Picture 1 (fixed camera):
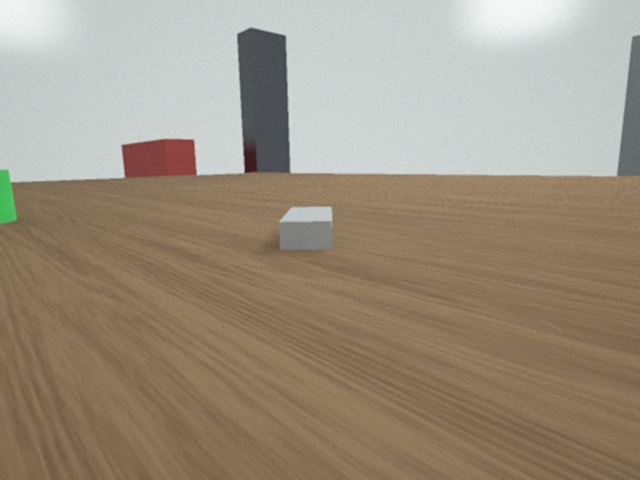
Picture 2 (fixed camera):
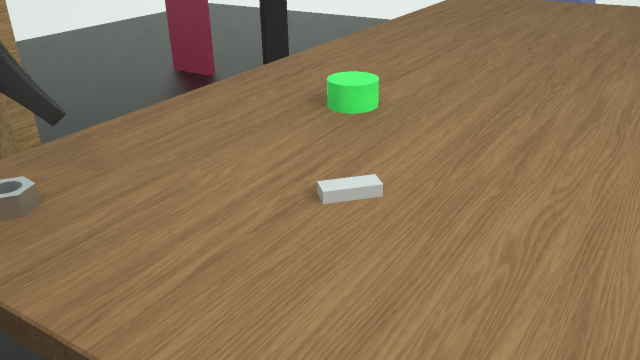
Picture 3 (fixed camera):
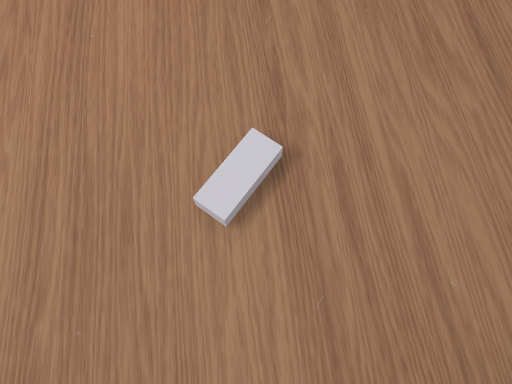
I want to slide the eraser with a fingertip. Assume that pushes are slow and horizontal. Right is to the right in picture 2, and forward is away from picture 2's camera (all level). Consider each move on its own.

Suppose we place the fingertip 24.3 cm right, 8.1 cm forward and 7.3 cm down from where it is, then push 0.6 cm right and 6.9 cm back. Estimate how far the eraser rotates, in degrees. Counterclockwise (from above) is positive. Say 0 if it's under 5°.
-46

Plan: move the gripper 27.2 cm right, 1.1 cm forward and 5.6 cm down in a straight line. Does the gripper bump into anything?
No.

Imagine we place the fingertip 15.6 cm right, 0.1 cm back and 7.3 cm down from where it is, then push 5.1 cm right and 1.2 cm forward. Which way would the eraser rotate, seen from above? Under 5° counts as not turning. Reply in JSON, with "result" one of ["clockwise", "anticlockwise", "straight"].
{"result": "straight"}

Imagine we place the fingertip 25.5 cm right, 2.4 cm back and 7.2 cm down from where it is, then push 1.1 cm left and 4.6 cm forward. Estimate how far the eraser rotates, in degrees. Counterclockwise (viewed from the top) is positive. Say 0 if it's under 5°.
28

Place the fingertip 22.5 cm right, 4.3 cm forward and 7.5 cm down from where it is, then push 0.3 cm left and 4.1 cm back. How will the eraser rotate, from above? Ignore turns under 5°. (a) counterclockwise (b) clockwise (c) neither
a

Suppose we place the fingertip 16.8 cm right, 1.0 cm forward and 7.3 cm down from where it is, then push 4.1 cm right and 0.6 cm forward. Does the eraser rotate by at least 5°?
No.
